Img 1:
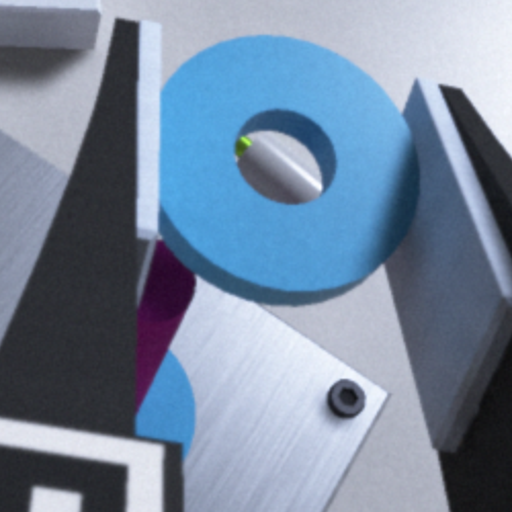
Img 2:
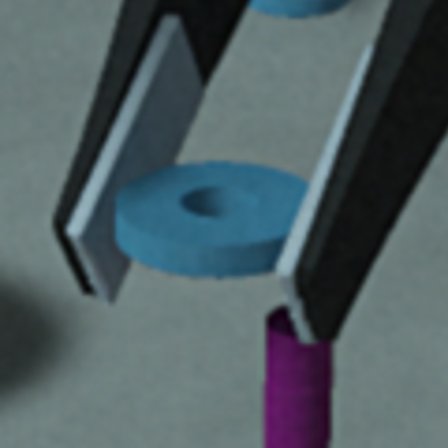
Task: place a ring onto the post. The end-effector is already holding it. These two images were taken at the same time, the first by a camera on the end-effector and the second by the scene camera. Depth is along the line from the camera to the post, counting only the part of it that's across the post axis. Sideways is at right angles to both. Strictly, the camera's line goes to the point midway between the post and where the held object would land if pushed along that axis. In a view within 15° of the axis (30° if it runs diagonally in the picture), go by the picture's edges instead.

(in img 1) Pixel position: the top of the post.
(151, 279)
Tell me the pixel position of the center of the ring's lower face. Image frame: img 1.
(272, 176)
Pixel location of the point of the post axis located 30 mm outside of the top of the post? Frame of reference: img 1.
(208, 133)
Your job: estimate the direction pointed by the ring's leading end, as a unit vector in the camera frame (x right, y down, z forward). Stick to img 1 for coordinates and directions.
[-0.19, 0.46, 0.87]
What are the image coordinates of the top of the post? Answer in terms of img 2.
(300, 319)
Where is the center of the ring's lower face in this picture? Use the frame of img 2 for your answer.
(218, 235)
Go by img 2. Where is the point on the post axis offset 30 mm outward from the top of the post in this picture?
(305, 109)
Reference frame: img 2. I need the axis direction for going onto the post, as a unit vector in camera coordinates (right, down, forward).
[-0.02, 0.82, 0.57]
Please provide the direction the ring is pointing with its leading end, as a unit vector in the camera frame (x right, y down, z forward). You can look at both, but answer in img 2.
[-0.01, 0.85, 0.52]
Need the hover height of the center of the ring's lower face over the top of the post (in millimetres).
13.6
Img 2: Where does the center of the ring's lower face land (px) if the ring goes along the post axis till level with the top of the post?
(218, 328)
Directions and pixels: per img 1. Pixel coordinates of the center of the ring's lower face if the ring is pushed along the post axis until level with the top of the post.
(241, 236)
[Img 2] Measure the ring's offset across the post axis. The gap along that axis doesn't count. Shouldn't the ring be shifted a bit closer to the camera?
No
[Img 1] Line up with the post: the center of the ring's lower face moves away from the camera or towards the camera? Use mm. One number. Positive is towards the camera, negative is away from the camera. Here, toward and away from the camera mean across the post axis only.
8.8
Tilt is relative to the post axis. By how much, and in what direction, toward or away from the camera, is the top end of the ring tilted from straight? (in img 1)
2° toward the camera
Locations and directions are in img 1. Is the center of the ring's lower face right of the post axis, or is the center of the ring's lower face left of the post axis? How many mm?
6.6 mm right
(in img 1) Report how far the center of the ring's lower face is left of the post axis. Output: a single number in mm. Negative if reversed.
-6.6
